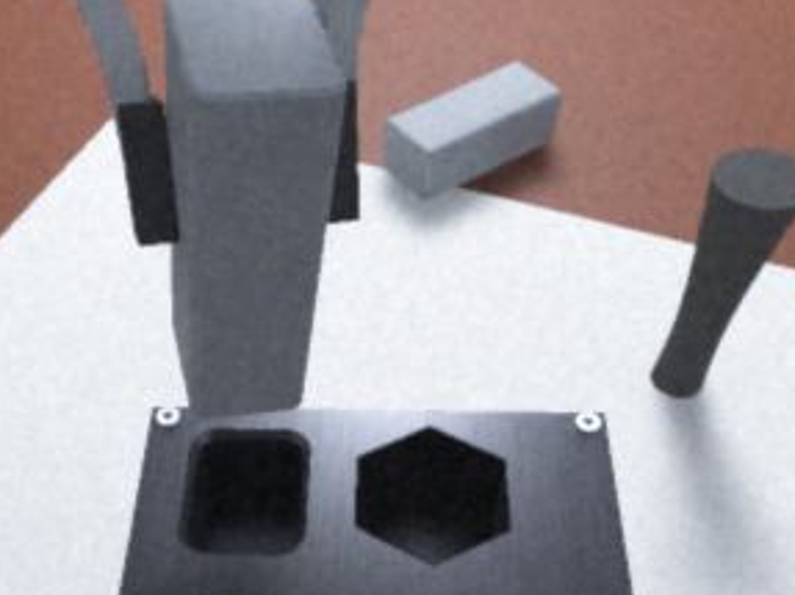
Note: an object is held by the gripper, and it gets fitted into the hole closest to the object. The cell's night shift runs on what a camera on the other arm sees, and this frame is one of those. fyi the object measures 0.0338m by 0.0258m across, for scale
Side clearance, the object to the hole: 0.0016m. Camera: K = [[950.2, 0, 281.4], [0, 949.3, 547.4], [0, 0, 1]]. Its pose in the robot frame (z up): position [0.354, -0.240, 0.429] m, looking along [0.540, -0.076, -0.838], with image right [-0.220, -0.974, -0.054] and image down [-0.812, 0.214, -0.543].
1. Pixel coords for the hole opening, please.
[246, 488]
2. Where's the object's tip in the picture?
[235, 362]
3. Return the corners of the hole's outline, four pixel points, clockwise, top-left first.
[199, 433], [304, 434], [297, 549], [182, 546]
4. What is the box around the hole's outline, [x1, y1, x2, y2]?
[182, 433, 304, 549]
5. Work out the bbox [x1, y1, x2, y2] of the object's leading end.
[173, 309, 301, 420]
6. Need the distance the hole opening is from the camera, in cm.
24.9 cm
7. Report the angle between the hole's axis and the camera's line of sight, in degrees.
37°
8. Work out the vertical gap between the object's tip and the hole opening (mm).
40 mm
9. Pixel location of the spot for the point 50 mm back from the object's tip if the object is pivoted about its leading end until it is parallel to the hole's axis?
[210, 172]
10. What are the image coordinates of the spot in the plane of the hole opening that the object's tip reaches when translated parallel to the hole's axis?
[249, 468]
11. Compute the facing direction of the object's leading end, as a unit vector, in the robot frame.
[0.02, 0.13, -0.99]
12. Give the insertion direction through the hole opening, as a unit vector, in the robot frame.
[0.00, 0.00, -1.00]
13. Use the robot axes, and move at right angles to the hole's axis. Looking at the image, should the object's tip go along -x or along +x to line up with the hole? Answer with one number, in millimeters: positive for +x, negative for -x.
-6
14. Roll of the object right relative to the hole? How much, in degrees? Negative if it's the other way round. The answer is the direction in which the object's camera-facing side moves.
16
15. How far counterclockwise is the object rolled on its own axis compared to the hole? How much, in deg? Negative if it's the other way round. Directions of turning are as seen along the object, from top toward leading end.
16
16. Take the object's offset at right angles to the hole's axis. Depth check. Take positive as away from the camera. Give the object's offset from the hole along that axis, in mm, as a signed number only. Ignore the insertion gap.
+7
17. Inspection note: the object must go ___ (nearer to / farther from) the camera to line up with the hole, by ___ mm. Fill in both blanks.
Nearer to, 7 mm
